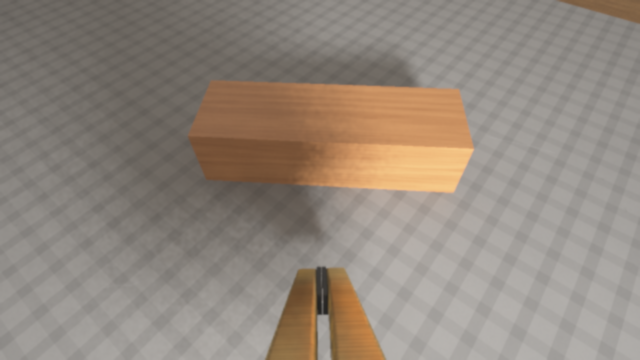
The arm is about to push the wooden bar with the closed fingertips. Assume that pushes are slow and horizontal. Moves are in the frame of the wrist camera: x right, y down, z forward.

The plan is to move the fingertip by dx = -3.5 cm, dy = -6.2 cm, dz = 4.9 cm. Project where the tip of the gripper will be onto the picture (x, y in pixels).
(252, 128)

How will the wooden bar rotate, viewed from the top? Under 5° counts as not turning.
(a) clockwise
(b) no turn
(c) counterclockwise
a

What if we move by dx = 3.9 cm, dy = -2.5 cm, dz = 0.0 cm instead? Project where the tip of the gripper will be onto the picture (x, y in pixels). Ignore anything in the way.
(425, 208)

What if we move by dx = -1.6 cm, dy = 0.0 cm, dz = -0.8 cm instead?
(276, 281)

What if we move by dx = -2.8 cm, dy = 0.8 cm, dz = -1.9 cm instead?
(235, 317)
